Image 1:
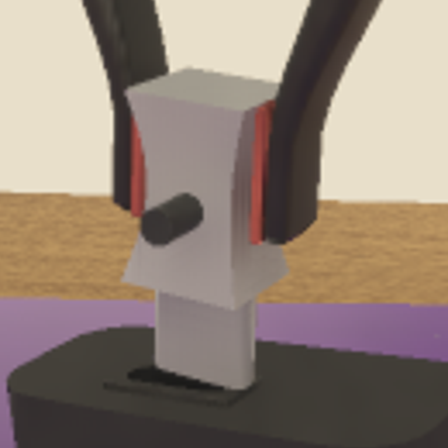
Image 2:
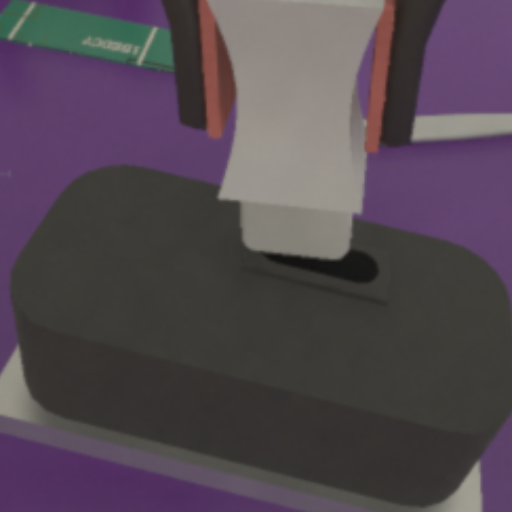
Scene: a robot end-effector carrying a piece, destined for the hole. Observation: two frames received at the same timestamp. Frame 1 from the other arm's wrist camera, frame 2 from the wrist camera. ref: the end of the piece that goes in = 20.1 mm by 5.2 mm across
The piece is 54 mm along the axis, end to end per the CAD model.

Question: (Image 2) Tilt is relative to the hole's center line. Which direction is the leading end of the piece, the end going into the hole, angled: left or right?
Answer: right
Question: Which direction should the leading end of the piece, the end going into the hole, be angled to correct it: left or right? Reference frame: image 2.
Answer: left
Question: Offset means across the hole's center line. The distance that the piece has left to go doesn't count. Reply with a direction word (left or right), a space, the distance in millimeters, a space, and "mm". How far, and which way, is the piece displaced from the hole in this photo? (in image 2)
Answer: left 4.9 mm
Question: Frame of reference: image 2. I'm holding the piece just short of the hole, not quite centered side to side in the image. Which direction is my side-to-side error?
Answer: Leftward.
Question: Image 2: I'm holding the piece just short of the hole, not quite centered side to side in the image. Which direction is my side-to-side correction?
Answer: Rightward.
